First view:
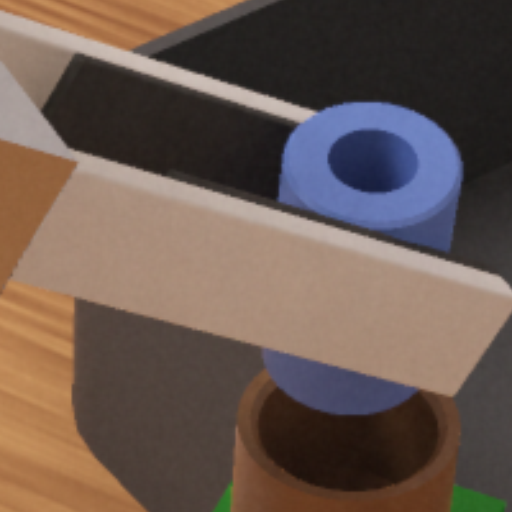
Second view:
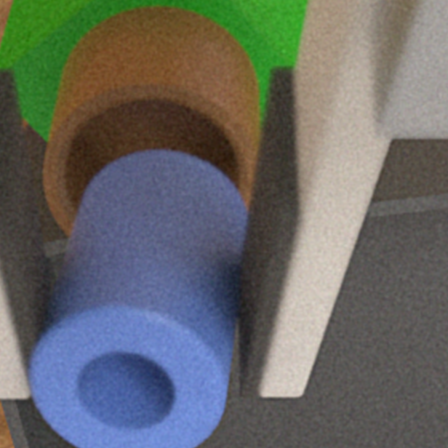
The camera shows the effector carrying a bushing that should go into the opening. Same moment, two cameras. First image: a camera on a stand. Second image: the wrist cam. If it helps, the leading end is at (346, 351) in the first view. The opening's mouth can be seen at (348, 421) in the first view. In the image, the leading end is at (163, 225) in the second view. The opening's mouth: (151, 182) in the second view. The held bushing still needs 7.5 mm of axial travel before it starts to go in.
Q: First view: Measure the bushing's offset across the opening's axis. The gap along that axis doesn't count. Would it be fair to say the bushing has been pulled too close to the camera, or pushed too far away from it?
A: pushed

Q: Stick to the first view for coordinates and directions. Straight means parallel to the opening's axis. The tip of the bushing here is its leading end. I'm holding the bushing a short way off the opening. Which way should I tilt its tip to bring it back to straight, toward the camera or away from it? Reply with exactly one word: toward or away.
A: toward

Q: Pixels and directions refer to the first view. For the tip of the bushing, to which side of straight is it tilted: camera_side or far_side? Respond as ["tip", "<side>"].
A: ["tip", "far_side"]

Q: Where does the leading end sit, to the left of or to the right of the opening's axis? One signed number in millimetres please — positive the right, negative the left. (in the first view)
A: -1

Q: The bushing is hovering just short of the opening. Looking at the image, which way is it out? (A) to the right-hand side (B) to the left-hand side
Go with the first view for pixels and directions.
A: B
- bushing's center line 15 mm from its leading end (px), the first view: (362, 234)
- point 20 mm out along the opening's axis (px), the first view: (364, 257)
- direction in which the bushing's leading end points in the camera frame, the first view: [0.00, 0.60, 0.80]
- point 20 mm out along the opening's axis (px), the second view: (139, 307)
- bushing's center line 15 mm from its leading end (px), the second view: (141, 323)
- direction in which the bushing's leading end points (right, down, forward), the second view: [0.14, -0.60, 0.79]
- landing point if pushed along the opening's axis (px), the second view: (167, 182)
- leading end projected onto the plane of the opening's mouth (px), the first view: (340, 411)

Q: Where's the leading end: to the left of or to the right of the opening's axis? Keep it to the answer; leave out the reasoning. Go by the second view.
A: right

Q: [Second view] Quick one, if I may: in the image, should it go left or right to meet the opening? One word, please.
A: left
